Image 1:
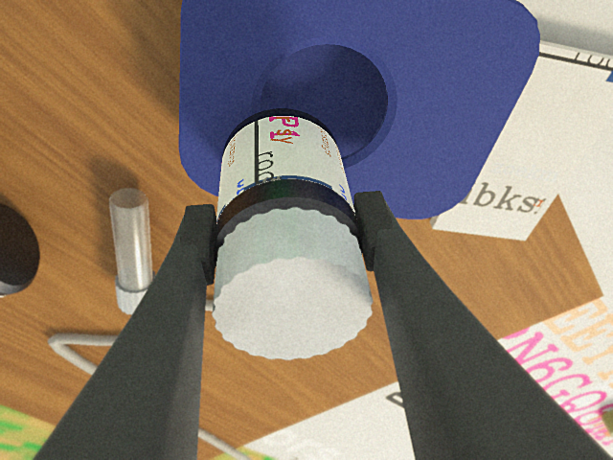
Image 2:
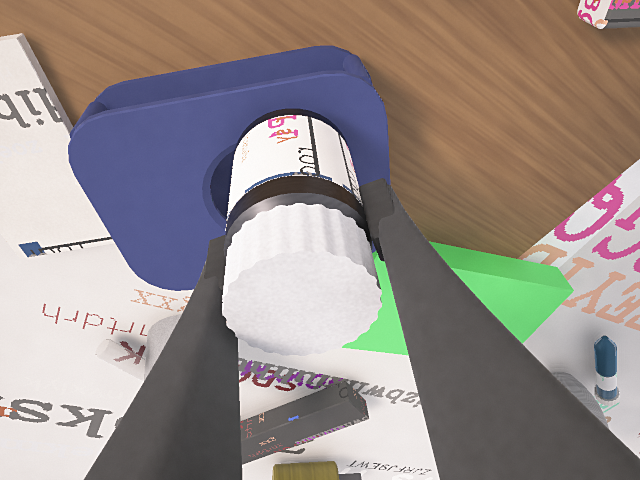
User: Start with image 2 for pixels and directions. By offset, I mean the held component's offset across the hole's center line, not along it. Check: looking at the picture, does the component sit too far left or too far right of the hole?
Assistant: Too far right
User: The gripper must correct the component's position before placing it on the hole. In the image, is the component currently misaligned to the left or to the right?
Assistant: To the right
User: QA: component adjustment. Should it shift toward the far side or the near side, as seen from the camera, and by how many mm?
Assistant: Far side, 13.3 mm
